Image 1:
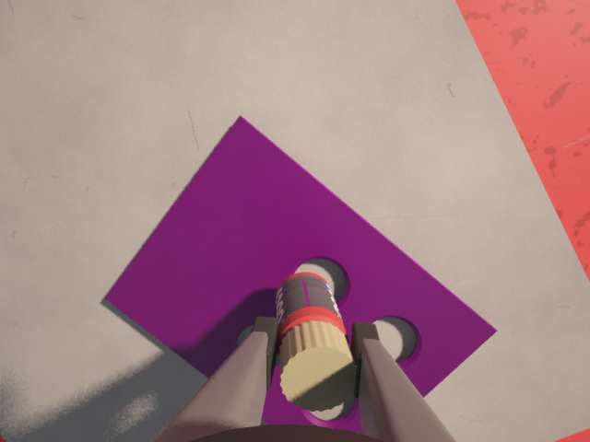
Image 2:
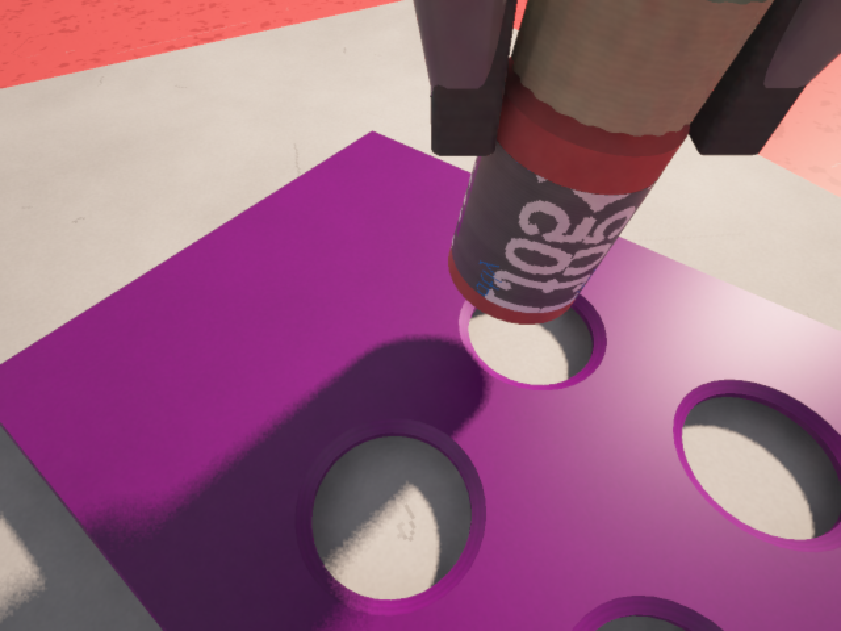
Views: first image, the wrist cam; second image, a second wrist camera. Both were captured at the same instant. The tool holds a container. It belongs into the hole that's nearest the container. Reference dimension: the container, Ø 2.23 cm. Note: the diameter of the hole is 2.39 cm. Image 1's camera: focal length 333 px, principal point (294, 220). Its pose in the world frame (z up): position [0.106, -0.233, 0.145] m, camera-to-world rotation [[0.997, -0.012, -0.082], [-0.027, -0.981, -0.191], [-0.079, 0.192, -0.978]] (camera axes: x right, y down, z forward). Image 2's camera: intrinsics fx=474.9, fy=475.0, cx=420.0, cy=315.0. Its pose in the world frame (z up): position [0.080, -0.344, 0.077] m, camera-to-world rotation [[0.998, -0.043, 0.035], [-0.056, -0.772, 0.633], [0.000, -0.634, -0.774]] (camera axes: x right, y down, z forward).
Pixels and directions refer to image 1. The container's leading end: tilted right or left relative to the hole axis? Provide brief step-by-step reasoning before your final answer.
Leading end at (303, 295)
30 mm back along its center line: (312, 340)
If it were straight, that would be at (298, 333)
The difference has a component of 14.0 px right
At about 3.15 px/mm, that's 14.0 / 3.15 = 4.4 mm
Its back end leans asin(4.4 / 30) = 8° that way, so its leading end points left
Answer: Left

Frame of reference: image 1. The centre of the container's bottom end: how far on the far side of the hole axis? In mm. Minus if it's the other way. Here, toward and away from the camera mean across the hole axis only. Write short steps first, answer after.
Image 1: leading end at (303, 295), hole at (318, 285)
Image 2: leading end at (509, 277), hole at (531, 326)
Let g be the gap along the axis, d the offset away from image 1's camera, and s the offset to the right in image 1
s ≈ -6.0 mm
In image 1 it looks 3.9 mm out along the axis: 0.38 g + 0.93 d + 0.05 s = 3.9
In image 2 it looks 7.2 mm out along the axis: 0.64 g - 0.73 d + 0.25 s = 7.2
Solving: g = 12.8 mm, d = -0.7 mm
Answer: -0.7

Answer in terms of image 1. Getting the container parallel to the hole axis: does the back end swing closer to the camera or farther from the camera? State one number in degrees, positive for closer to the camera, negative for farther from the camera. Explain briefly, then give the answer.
If it were straight, the container would be seen about 24° from end-on
It's seen about 29° from end-on
Its back end leans 29 - 24 = 5° farther from the camera, so its leading end points closer to the camera
Answer: 5

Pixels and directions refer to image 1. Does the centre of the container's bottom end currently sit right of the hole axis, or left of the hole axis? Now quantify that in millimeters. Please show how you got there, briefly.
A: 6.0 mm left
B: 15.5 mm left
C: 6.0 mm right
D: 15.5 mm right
Leading end at (303, 295), hole at (318, 285)
Gap along the axis ≈ 12.7 mm
Pushed straight in, it lands at (305, 283)
Its miss has a component of 13.7 px left
Scale that way ≈ 2.27 px/mm
Offset = 13.7 / 2.27 = 6.0 mm
Answer: A
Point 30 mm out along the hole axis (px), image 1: (318, 318)
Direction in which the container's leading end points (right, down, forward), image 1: [-0.06, -0.27, 0.96]
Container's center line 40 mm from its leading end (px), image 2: (624, 31)
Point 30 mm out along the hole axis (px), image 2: (570, 197)
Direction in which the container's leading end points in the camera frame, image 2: [-0.14, 0.57, 0.81]
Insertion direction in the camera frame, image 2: [0.00, 0.63, 0.77]
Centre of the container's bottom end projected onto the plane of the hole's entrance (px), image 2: (499, 323)

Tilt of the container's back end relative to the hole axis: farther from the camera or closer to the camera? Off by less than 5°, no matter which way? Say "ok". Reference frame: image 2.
ok

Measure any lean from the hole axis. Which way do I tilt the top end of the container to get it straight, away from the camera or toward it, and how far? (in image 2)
Away from the camera, 2 degrees
